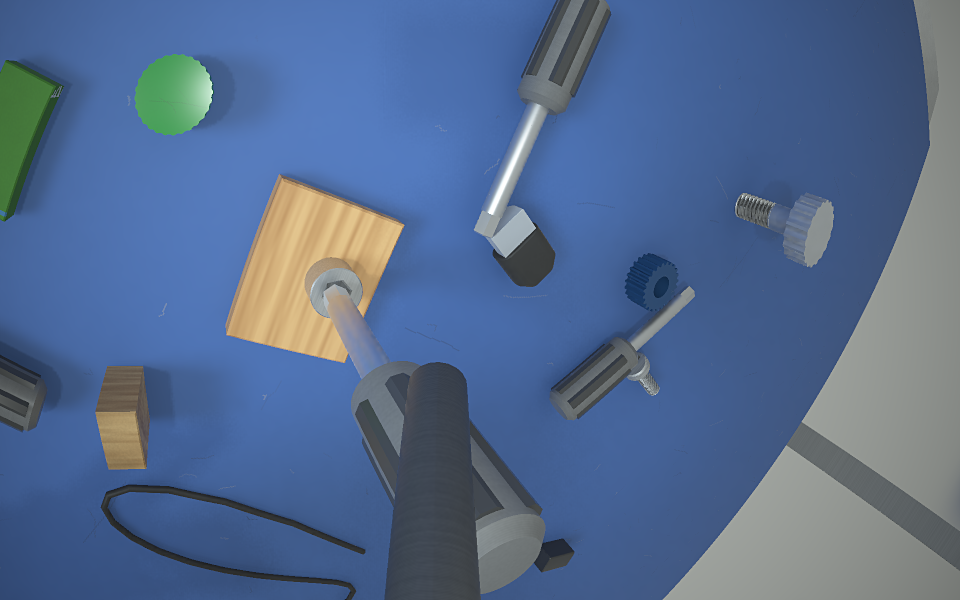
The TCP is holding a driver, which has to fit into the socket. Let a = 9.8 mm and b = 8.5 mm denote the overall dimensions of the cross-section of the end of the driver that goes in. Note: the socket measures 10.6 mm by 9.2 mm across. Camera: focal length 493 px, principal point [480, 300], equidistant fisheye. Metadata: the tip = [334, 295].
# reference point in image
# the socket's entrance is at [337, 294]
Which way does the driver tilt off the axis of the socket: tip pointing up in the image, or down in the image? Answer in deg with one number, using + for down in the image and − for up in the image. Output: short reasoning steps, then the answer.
Tip at [334, 295]
50 mm back along its center line: [375, 368]
If it were straight, that would be at [376, 364]
The difference has a component of 4.5 px down in the image
At about 2.94 px/mm, that's 4.5 / 2.94 = 1.5 mm
Its tail end leans asin(1.5 / 50) = 2° that way, so its tip points up in the image
So: -2

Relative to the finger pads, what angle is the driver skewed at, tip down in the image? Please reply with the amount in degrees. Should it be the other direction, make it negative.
-3

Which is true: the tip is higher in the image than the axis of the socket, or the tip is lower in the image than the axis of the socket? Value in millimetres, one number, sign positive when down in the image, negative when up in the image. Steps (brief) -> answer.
Tip at [334, 295], socket at [337, 294]
Gap along the axis ≈ 3.0 mm
Pushed straight in, it lands at [332, 292]
Its miss has a component of 2.5 px up in the image
Scale that way ≈ 2.44 px/mm
Offset = 2.5 / 2.44 = 1.0 mm
So: -1.0

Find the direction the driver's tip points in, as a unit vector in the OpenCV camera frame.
[-0.48, -0.42, 0.77]

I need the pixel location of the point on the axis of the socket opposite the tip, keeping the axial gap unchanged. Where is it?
[338, 297]
